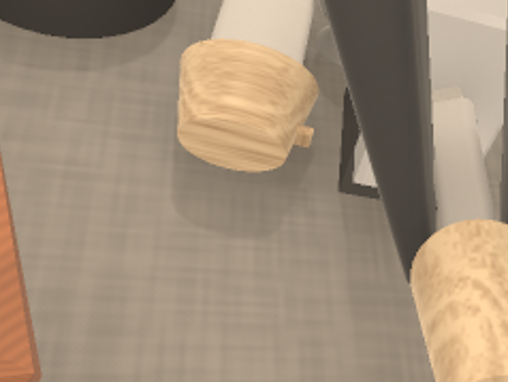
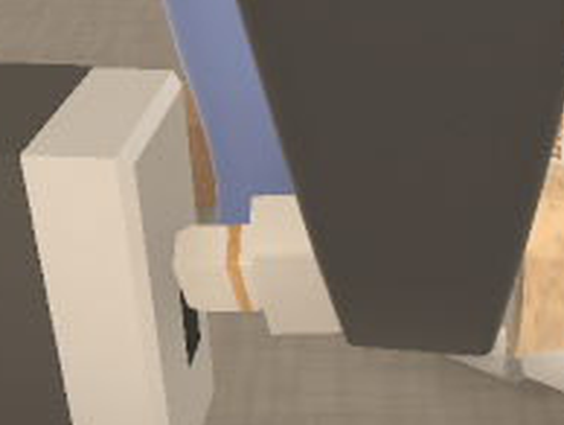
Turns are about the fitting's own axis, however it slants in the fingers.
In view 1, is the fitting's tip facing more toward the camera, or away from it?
Away
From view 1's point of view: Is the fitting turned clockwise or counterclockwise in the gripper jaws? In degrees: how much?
Counterclockwise, 7°
